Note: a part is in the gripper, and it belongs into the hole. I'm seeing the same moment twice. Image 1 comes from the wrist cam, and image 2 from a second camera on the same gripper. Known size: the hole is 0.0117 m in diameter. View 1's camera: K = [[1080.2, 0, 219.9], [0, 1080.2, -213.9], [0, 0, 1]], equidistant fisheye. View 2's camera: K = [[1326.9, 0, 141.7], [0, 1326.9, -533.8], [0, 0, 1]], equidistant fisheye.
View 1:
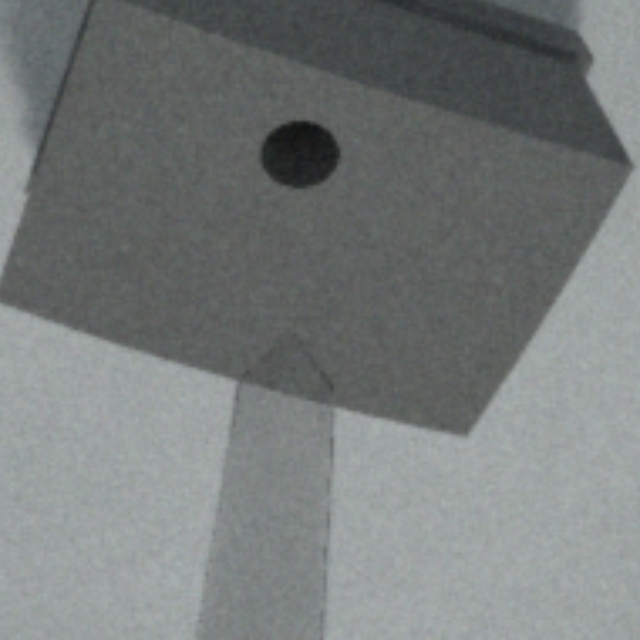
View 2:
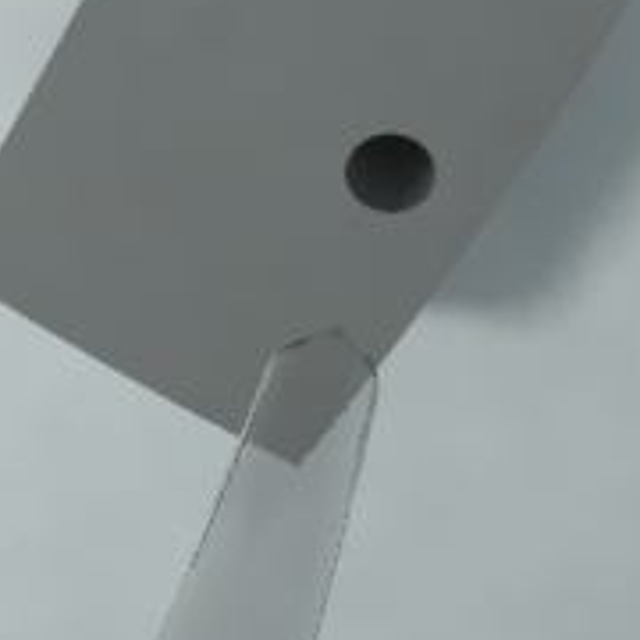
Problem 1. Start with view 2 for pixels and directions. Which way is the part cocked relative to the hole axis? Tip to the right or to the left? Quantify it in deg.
0 deg
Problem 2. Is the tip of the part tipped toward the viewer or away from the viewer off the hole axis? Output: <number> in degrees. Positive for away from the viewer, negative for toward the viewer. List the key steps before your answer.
If it were straight, the part would be seen about 34° from end-on
It's seen about 31° from end-on
Its tail end leans 34 - 31 = 3° toward the viewer, so its tip points away from the viewer
=> +3
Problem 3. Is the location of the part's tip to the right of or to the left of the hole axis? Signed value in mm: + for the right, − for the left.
-0.9
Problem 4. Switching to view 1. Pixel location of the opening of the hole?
(300, 155)
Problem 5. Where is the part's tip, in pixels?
(290, 341)
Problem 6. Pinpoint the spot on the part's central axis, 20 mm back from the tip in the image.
(278, 463)
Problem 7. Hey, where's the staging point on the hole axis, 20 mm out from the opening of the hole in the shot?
(301, 230)
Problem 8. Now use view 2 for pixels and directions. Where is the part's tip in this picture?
(336, 335)
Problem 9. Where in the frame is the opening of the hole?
(390, 173)
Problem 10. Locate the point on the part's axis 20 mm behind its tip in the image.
(303, 442)
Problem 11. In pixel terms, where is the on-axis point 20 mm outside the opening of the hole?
(370, 246)
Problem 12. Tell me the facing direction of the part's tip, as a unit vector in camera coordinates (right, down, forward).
[0.27, 0.12, 0.96]
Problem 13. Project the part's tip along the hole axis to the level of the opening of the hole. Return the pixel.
(386, 164)
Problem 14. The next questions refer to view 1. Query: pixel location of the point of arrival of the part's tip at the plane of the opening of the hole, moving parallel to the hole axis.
(291, 159)
